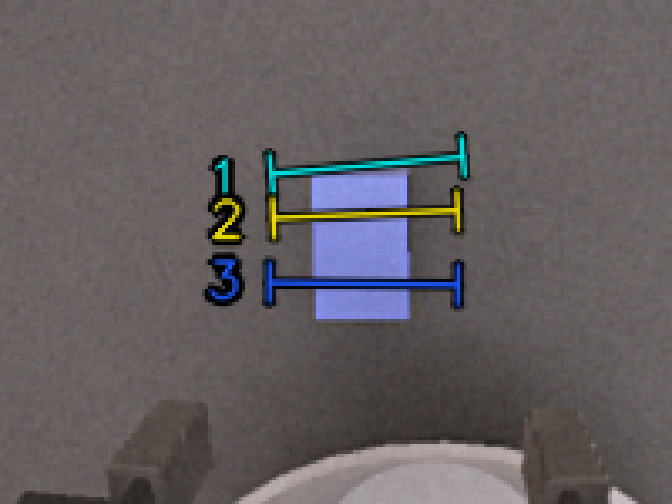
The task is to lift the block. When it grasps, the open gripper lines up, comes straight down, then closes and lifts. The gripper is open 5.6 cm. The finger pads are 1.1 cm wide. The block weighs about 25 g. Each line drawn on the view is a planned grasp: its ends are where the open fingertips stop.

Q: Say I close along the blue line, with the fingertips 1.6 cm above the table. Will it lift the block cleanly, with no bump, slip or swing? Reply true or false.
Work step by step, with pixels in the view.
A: Open fingertips: [269, 282] and [458, 284]
Way in: clear.
The fingers overlap it by 1.1 cm from their tips.
Width at the pads: 2.5 cm
Once gripped, the pads press on it head-on.
Weight: about 25 g
Center of mass: [364, 240], 1.3 cm horizontally from the middle of where it's gripped
The pads can hold that.
Answer: true
